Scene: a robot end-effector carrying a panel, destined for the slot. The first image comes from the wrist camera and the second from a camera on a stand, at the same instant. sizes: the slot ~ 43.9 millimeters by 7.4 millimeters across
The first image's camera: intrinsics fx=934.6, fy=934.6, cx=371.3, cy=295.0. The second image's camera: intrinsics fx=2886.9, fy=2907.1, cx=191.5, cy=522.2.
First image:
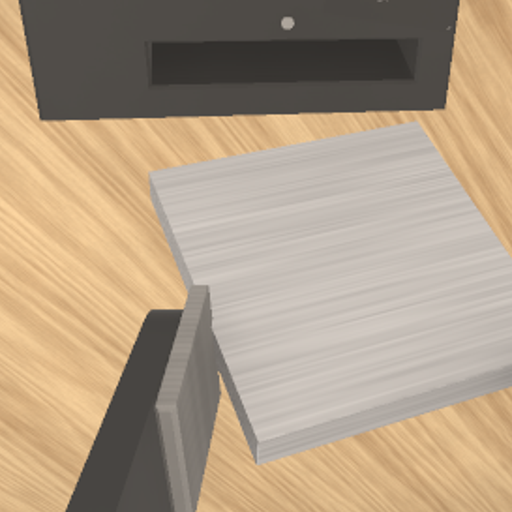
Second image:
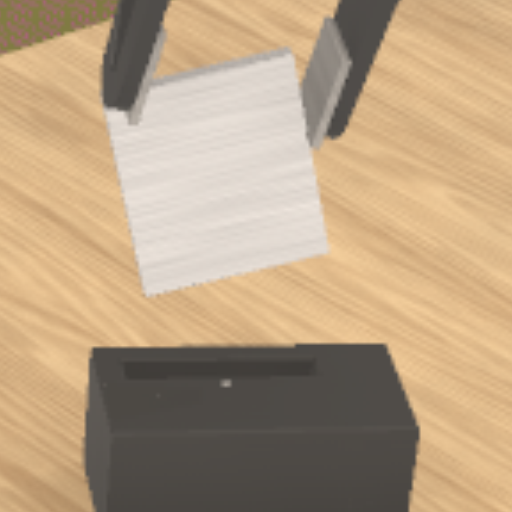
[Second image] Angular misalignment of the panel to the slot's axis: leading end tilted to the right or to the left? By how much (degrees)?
right, 16 degrees

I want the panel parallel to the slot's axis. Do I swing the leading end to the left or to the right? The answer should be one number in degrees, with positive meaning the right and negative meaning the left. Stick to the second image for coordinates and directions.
-16

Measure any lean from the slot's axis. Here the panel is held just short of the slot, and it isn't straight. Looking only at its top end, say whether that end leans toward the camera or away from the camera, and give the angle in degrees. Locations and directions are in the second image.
Away from the camera, 6°

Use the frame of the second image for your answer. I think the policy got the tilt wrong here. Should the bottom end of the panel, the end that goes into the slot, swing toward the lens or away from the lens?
away

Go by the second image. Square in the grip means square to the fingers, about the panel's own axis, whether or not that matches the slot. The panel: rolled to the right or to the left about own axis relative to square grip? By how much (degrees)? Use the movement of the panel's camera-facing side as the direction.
left, 7 degrees

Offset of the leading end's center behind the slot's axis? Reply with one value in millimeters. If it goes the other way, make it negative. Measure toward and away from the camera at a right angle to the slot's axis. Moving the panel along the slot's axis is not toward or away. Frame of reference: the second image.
4.5

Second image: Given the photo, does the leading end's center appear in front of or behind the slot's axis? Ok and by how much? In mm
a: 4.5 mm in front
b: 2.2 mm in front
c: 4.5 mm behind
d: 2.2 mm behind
c
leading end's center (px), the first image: [288, 158]
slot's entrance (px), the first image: [287, 63]
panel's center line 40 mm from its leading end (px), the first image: [399, 363]
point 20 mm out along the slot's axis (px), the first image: [301, 125]
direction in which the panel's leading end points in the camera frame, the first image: [-0.40, -0.72, 0.56]
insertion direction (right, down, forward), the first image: [-0.18, -0.65, 0.74]
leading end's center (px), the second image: [235, 271]
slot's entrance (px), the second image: [220, 367]
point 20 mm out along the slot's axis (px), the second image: [228, 289]
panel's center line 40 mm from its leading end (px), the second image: [201, 100]
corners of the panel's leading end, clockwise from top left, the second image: [142, 288], [325, 244], [329, 253], [145, 297]
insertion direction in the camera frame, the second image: [-0.08, 0.82, 0.57]
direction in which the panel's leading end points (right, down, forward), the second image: [0.19, 0.87, 0.46]
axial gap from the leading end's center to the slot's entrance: 22.2 mm
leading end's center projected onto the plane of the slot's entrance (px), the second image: [227, 357]
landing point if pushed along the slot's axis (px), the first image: [273, 86]

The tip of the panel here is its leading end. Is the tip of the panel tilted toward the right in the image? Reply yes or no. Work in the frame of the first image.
no

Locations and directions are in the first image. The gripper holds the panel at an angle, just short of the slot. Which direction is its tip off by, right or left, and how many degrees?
Left, 12 degrees

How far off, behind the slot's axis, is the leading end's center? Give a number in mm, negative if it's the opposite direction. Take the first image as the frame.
3.6

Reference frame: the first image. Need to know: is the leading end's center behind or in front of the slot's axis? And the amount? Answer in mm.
behind, 3.6 mm

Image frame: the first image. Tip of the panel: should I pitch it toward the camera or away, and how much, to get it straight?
Away, 12°

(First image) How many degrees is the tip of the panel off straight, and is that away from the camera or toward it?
12°, toward the camera
